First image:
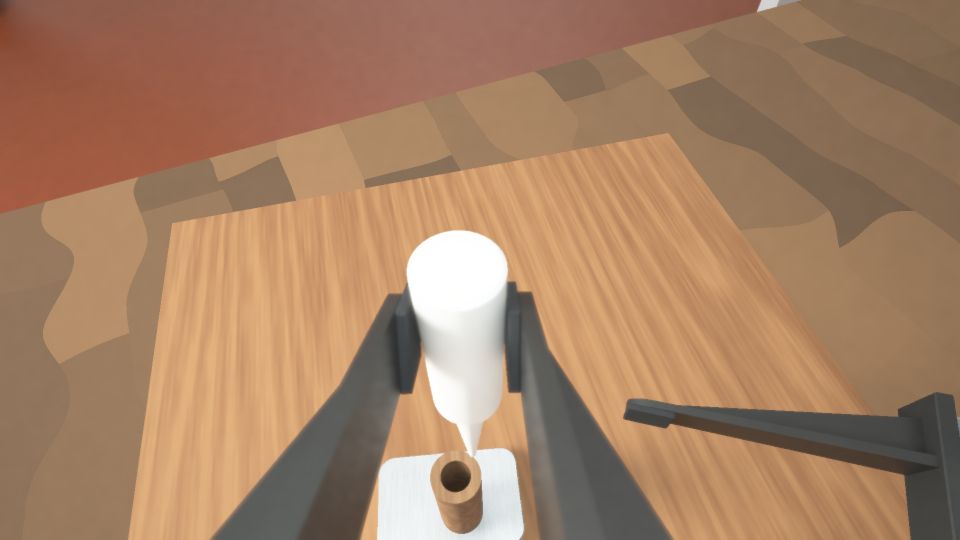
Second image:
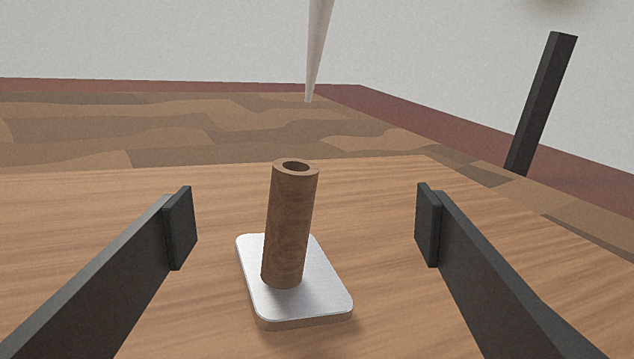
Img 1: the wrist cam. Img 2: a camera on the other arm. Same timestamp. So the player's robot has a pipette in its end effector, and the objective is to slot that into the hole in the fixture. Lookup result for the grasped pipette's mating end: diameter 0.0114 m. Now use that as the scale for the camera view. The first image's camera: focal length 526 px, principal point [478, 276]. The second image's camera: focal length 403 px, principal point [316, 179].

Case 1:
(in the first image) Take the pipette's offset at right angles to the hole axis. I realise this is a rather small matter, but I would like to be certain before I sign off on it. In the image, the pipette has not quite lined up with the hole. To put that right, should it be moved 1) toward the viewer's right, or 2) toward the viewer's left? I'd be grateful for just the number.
2
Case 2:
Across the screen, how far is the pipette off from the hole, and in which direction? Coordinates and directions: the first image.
7.3 mm to the right
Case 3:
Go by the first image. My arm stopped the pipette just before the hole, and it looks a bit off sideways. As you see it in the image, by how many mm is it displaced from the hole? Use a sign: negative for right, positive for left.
-7.3 mm
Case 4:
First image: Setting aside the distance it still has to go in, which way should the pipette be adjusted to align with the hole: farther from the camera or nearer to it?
Farther
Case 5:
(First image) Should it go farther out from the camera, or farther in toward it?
Farther out from the camera, 1.9 mm.
